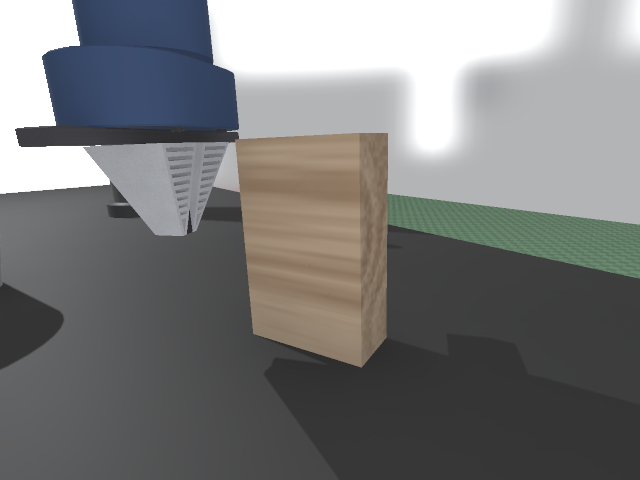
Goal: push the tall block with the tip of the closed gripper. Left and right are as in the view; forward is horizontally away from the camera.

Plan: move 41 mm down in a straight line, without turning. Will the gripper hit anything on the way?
No
